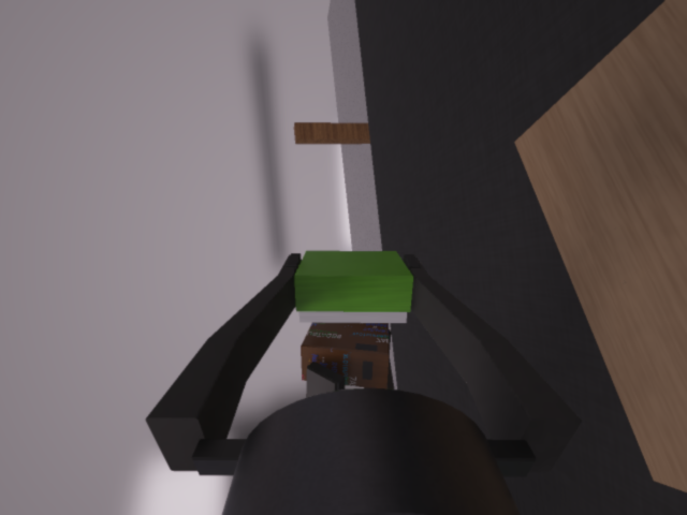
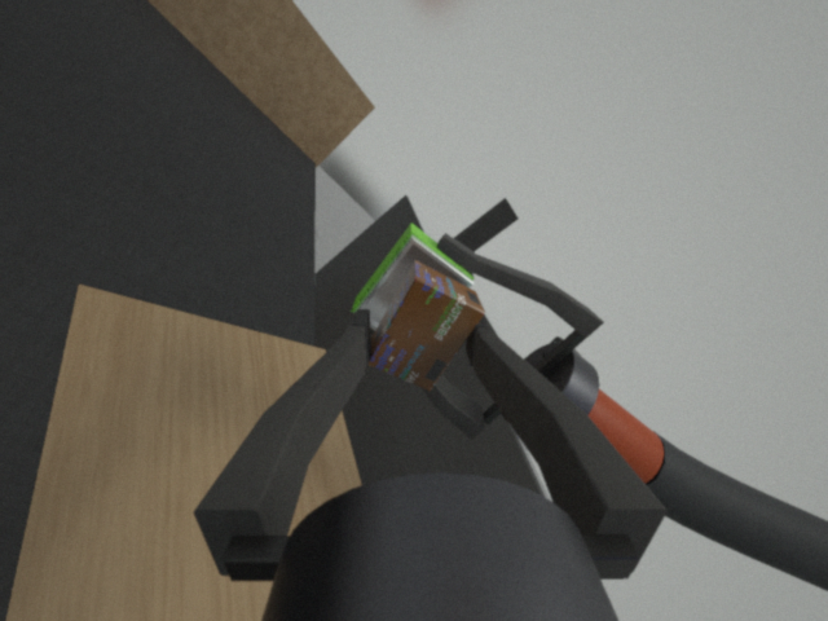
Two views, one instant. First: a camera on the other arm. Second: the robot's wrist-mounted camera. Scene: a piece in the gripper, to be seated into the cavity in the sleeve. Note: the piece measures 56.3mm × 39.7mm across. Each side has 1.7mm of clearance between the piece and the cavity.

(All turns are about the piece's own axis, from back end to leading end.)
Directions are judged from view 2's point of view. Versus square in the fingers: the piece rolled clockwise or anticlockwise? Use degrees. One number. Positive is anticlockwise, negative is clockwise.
-27
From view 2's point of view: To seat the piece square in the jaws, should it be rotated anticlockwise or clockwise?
anticlockwise
